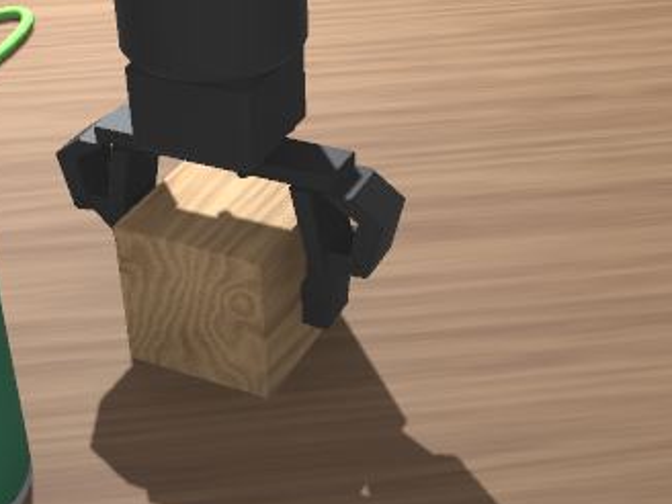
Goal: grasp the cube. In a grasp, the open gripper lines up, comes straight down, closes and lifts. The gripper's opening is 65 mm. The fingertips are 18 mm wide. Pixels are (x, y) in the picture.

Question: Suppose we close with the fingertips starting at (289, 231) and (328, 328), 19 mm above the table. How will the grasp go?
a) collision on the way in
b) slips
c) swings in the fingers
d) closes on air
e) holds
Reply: b
